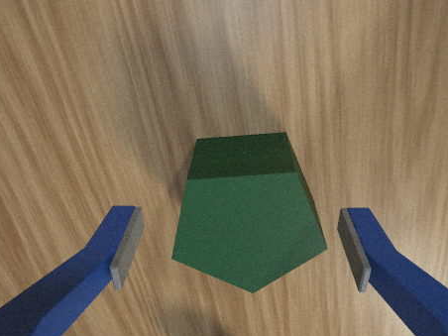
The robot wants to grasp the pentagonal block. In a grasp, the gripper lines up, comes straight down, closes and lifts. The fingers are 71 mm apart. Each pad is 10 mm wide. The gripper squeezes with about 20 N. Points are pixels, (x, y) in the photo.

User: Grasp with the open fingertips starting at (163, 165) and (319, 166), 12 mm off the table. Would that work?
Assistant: Yes
